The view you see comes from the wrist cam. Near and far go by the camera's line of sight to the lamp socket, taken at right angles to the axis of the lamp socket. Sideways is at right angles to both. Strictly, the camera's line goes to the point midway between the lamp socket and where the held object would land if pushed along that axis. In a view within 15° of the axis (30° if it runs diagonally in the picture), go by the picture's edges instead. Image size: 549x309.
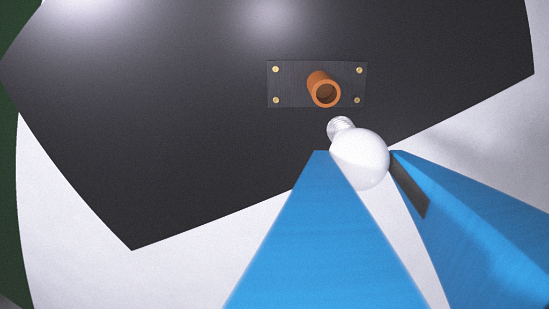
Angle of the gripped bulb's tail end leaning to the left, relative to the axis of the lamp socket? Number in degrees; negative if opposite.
-2
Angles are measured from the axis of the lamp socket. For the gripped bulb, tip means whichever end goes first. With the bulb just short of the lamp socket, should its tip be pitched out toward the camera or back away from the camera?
Back away from the camera
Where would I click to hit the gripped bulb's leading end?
[339, 128]
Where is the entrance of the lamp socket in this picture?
[326, 93]
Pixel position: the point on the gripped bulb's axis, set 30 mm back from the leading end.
[362, 166]
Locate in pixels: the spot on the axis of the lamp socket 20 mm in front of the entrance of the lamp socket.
[333, 105]
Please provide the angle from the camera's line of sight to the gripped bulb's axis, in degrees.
30°
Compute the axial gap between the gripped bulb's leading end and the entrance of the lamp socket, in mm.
46.4 mm
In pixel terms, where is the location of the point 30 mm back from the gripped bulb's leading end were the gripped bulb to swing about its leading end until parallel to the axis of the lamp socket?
[358, 164]
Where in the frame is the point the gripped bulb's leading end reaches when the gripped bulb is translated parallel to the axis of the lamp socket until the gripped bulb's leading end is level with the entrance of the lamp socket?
[321, 95]
